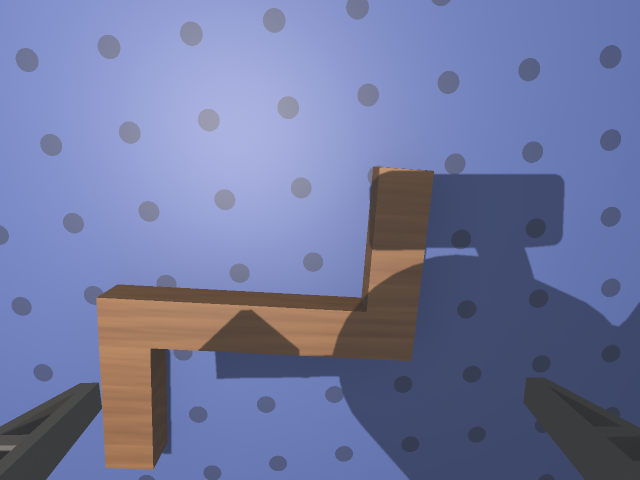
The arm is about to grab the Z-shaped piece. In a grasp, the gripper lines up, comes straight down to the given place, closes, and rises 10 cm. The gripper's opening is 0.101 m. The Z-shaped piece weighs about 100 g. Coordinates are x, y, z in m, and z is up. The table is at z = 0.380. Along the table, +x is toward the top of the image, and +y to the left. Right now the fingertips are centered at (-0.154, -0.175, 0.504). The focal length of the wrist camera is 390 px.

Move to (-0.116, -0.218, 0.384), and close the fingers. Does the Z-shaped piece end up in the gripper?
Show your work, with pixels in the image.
Open fingertips: (299, 192) and (493, 191)
Their height above the table: 0.004 m
Way in: clear.
The fingers overlap it by 0.017 m from their tips.
Width at the pads: 0.026 m
Once gripped, the pads press on it head-on.
Weight: about 100 g
Center of mass: (260, 321), 0.100 m horizontally from the middle of where it's gripped
The pads can hold that.
Answer: Yes.

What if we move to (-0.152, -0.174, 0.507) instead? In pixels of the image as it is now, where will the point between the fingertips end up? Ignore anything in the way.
(313, 391)

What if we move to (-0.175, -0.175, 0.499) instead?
(314, 454)

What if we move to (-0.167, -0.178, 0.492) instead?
(327, 408)

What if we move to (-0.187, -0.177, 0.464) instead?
(320, 410)
